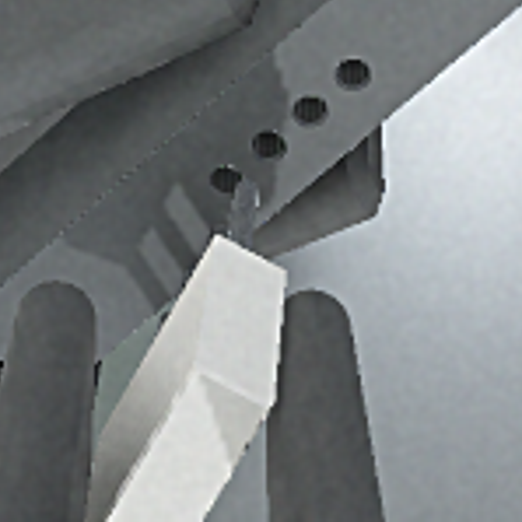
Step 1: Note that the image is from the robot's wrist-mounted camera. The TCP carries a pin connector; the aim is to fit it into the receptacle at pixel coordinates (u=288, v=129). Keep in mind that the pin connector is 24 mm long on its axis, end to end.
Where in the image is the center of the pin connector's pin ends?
(208, 256)
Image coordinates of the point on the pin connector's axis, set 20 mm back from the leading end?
(174, 453)
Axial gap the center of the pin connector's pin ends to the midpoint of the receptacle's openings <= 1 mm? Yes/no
yes
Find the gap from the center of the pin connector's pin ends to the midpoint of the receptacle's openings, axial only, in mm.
0.6 mm
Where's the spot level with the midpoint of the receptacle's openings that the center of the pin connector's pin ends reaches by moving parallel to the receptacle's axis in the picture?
(208, 251)
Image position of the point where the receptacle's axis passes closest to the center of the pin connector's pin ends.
(289, 133)
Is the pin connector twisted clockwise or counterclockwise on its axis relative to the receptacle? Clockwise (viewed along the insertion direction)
counterclockwise
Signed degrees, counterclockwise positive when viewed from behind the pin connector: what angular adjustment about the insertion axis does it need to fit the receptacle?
-18
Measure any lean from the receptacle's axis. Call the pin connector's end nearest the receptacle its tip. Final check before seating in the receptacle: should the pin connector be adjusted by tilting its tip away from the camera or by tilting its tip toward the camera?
It should be adjusted by tilting its tip 3° toward the camera.
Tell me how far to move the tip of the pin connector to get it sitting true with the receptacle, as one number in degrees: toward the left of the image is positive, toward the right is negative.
6°
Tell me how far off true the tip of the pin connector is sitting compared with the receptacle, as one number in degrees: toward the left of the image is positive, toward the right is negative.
-6°
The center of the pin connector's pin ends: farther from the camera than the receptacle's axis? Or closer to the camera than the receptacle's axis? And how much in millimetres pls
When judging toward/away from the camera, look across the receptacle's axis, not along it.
farther, 12.4 mm
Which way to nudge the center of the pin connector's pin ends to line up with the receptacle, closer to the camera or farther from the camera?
closer
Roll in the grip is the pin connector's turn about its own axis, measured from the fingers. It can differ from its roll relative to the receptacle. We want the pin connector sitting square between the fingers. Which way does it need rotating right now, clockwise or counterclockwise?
It needs rotating counterclockwise, by 24°.
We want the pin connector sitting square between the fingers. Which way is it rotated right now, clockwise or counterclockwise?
Right now it's rotated clockwise, by 24°.
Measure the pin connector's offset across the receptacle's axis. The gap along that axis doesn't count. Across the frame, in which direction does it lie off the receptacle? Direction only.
left
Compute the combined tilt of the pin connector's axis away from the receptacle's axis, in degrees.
7 degrees
